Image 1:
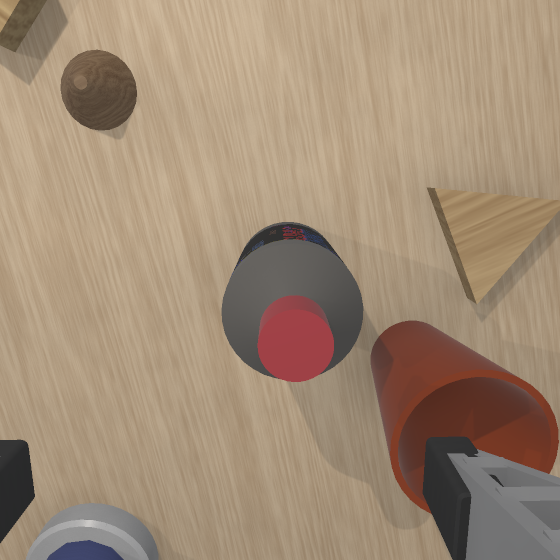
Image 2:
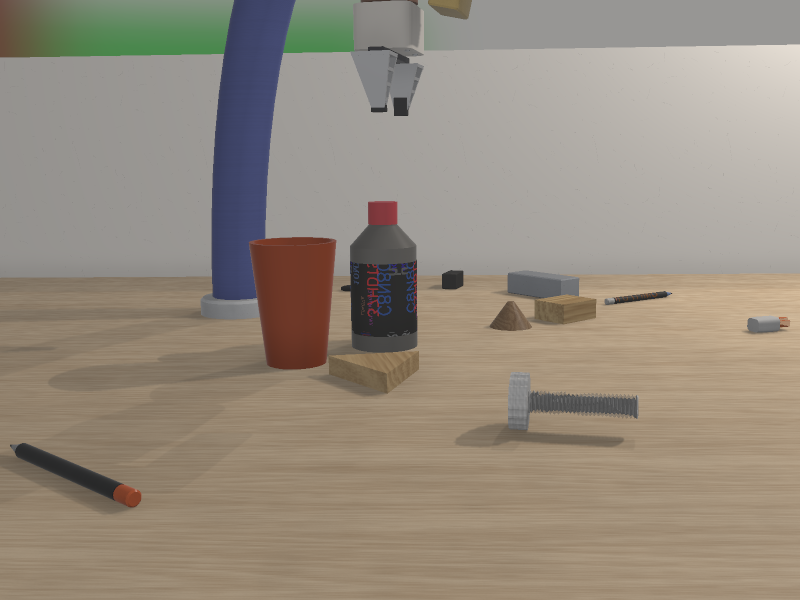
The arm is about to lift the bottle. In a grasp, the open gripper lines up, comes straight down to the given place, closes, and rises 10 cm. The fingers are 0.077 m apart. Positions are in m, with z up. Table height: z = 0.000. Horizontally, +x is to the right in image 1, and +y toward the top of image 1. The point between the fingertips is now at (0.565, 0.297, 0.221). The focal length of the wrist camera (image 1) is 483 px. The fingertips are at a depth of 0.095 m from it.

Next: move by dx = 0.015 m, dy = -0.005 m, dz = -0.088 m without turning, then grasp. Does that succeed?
Yes.
